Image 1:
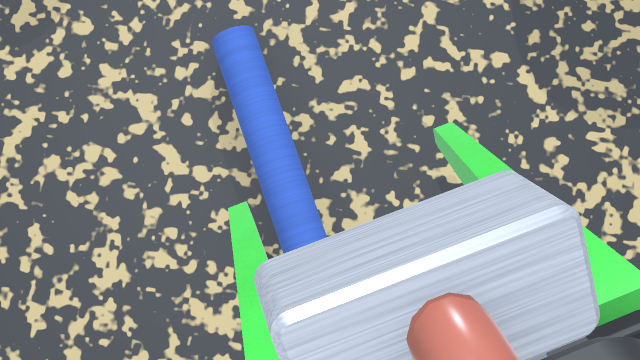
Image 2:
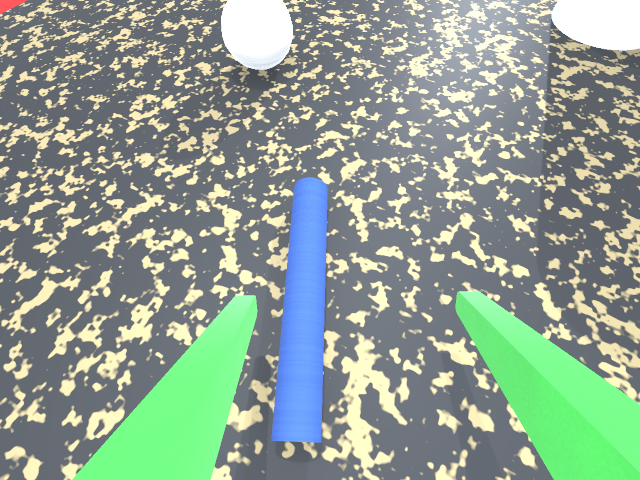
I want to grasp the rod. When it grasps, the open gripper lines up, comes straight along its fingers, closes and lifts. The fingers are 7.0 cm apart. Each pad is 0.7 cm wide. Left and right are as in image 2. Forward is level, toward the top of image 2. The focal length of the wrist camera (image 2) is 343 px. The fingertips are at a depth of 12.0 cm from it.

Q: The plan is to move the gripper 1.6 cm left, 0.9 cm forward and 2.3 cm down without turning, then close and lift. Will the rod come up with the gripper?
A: Yes.

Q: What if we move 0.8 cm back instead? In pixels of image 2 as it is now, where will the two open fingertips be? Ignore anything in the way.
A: (254, 325) and (460, 321)

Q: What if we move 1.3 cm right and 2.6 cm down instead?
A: (298, 325) and (467, 322)

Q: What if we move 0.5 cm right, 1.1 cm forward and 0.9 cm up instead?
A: (270, 265) and (473, 261)

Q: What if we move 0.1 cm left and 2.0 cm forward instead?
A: (259, 252) and (442, 249)

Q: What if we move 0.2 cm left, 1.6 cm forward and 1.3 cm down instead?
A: (260, 278) and (432, 275)

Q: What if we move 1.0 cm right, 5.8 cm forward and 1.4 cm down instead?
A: (295, 198) and (443, 194)

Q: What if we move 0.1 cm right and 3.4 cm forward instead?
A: (267, 222) and (442, 219)

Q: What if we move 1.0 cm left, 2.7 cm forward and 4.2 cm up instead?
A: (203, 161) and (447, 155)
